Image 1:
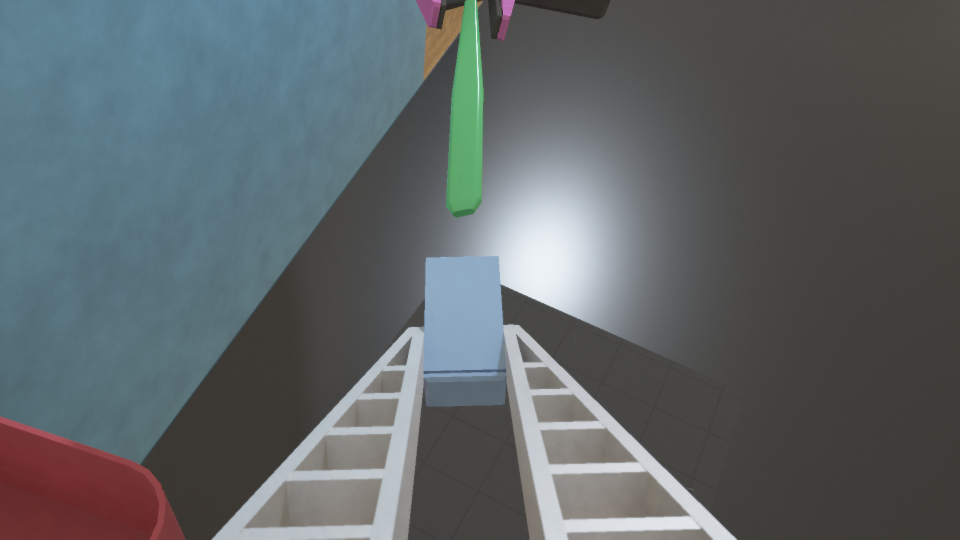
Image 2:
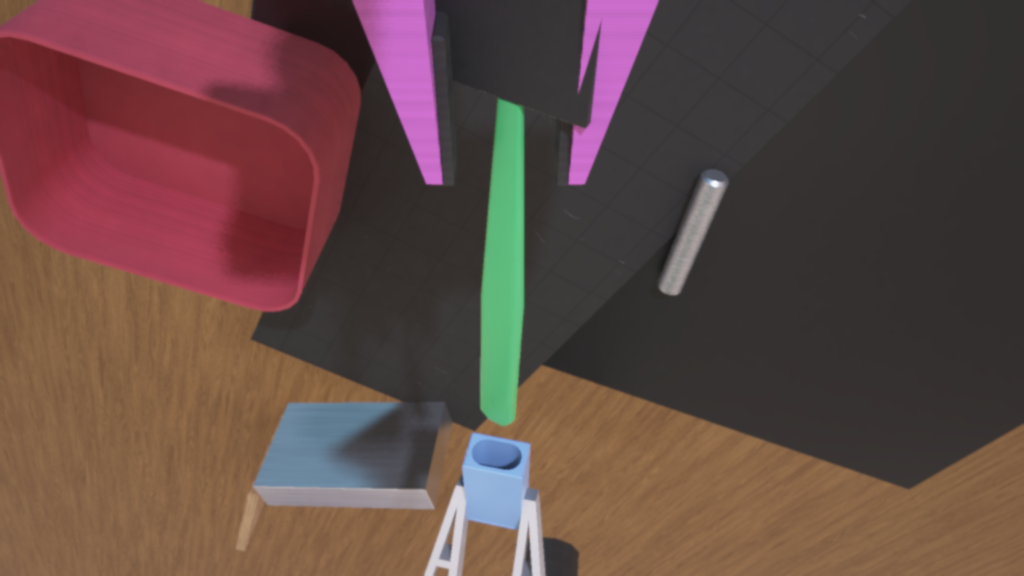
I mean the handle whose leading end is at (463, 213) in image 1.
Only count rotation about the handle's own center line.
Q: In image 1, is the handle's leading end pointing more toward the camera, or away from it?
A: toward

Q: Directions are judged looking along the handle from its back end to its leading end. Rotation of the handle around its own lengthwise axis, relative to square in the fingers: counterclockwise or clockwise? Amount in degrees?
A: clockwise, 30°

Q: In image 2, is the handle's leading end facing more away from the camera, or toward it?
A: away

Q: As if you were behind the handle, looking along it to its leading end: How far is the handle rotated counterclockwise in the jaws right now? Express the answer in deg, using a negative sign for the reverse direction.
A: -30
